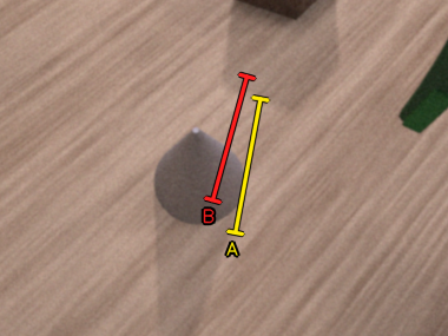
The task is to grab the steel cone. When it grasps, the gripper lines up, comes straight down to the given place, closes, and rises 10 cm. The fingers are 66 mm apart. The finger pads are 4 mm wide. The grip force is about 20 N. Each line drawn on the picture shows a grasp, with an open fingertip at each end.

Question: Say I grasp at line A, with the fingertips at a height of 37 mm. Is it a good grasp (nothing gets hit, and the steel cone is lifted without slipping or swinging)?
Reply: No
